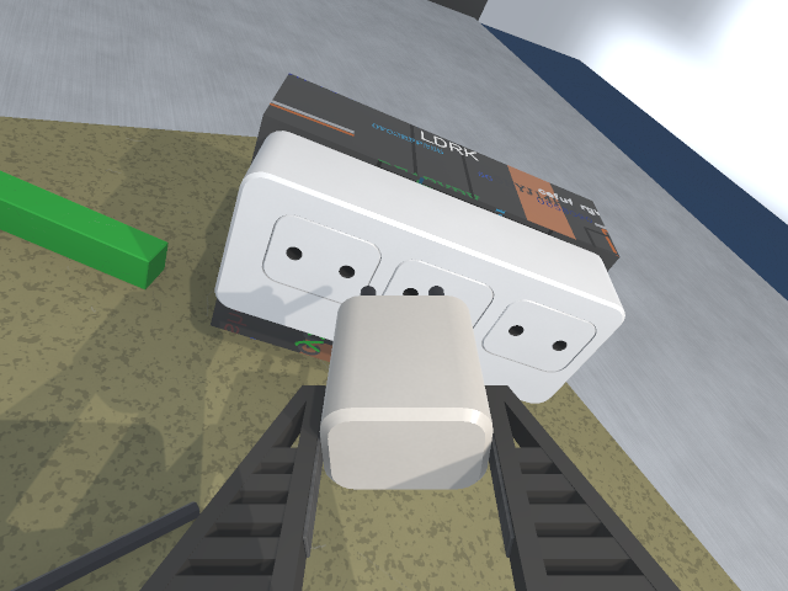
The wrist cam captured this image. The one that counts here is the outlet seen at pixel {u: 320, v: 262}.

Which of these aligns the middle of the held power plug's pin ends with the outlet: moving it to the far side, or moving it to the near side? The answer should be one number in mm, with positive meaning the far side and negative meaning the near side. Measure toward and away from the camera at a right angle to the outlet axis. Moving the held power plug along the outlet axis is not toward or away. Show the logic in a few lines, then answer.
Tip at (402, 291), outlet at (320, 262)
Gap along the axis ≈ 30.6 mm
Pushed straight in, it lands at (405, 231)
Its miss has a component of 44.7 px to the near side
Scale that way ≈ 2.45 px/mm
Offset = 44.7 / 2.45 = 18.2 mm
Answer: 18.2
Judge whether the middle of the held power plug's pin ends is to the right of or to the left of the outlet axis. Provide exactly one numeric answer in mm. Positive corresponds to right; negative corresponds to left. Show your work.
Tip at (402, 291), outlet at (320, 262)
Gap along the axis ≈ 30.6 mm
Pushed straight in, it lands at (405, 231)
Its miss has a component of 78.5 px right
Scale that way ≈ 3.0 px/mm
Offset = 78.5 / 3.0 = 26.2 mm
Answer: 26.2
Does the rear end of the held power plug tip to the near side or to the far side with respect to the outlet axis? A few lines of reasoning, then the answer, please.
Tip at (402, 291)
50 mm back along its center line: (405, 428)
If it were straight, that would be at (394, 443)
The difference has a component of 16.1 px to the near side
At about 2.96 px/mm, that's 16.1 / 2.96 = 5.4 mm
Its rear end leans asin(5.4 / 50) = 6° that way, so its tip points to the far side
Answer: Near side
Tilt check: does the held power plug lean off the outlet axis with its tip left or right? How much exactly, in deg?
Left, 2 deg
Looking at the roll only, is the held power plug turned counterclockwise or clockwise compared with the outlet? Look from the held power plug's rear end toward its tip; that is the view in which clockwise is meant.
Counterclockwise
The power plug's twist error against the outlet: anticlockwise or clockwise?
The twist error is anticlockwise.
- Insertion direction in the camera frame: [0.04, -0.64, 0.77]
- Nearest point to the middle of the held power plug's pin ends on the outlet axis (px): (305, 323)
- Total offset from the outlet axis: 31.9 mm
